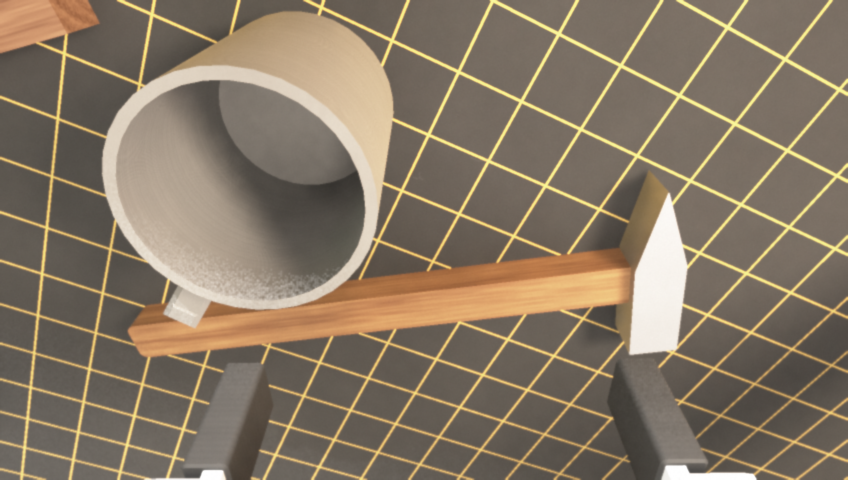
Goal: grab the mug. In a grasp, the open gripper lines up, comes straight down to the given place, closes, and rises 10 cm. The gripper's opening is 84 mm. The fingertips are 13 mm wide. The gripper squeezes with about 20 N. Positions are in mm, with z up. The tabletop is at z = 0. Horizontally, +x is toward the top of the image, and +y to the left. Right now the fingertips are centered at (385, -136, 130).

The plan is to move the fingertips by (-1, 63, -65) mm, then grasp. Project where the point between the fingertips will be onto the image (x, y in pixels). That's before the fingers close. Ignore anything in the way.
(255, 247)

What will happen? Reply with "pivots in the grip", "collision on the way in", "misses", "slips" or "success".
success
